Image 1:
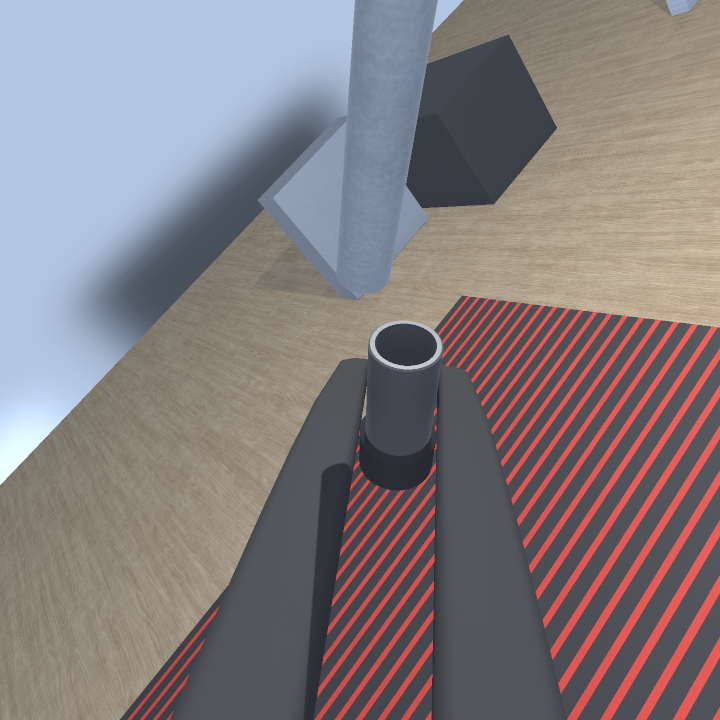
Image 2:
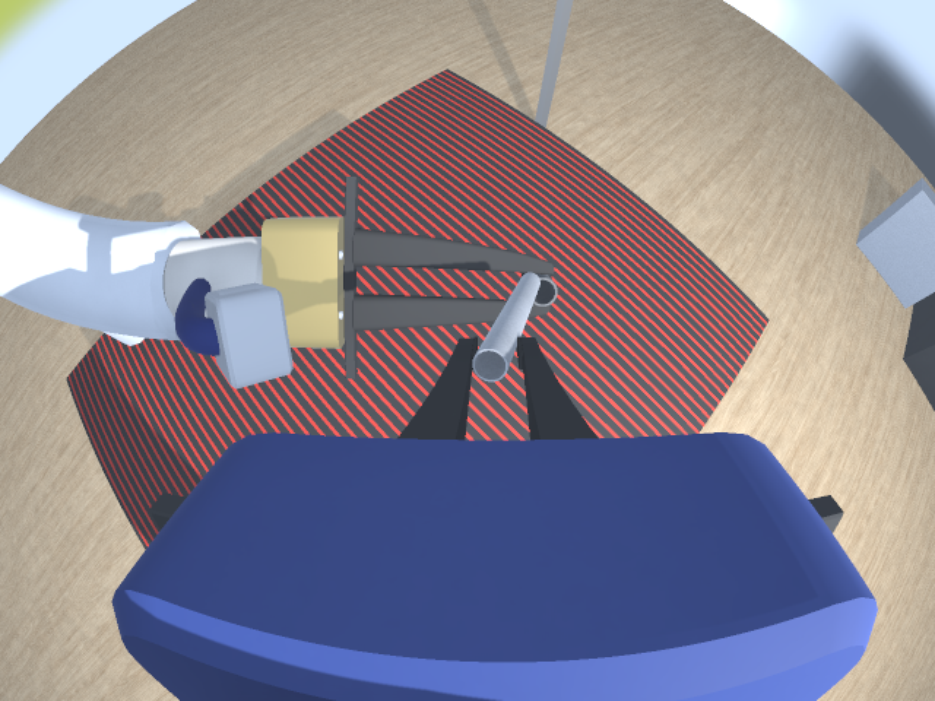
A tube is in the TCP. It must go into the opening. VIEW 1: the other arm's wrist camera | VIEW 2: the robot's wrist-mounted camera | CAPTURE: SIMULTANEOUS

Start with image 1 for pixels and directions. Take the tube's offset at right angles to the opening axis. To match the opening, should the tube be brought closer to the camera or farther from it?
Farther
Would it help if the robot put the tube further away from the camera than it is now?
Yes
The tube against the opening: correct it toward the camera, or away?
away
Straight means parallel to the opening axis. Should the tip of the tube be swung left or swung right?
It should be swung right.
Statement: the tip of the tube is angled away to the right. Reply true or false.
false
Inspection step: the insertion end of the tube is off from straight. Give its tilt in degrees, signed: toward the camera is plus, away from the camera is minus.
-11.0°
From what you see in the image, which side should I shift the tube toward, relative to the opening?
The right
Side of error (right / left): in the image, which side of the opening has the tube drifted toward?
Left
